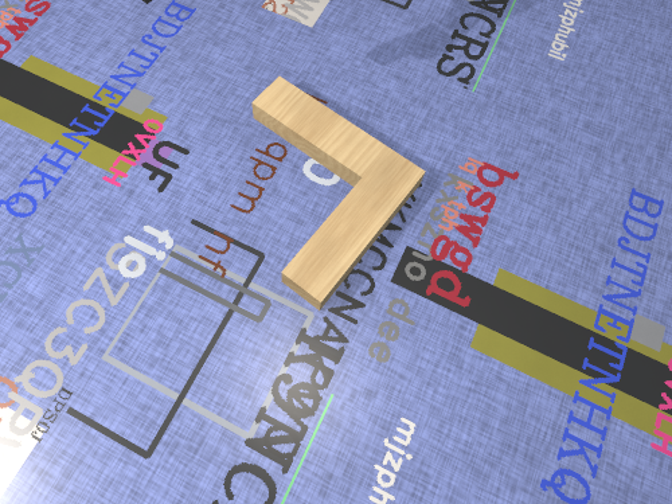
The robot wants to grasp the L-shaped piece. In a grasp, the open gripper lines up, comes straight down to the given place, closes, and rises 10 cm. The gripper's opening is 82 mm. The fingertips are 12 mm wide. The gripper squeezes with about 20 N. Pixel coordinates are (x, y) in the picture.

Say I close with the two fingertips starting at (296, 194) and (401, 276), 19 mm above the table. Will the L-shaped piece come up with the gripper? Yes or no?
No
